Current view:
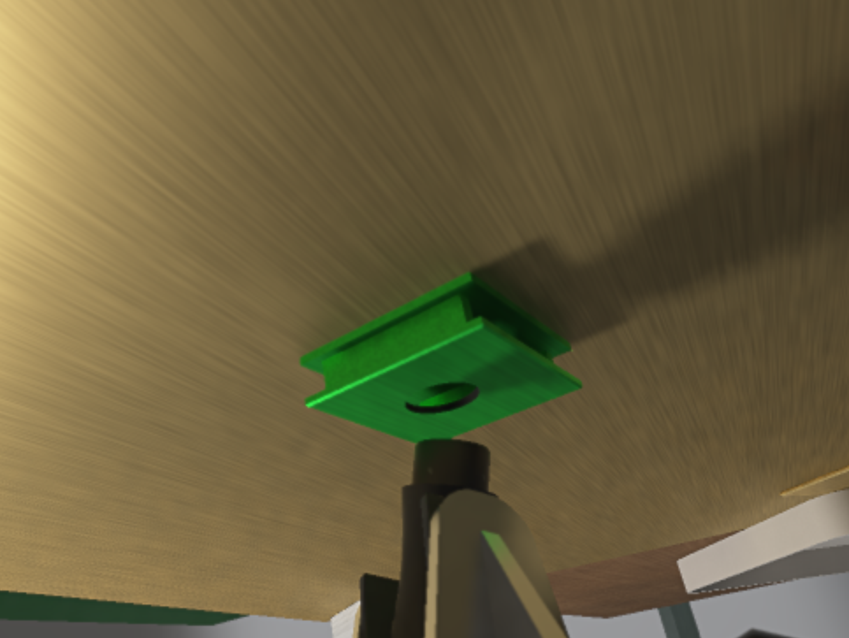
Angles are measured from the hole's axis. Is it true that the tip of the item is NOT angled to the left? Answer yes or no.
yes
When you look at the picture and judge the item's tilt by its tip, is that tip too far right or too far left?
The tip is too far right.
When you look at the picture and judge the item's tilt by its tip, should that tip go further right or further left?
The tip should go further left.
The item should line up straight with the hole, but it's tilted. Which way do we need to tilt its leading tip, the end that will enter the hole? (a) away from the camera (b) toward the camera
a
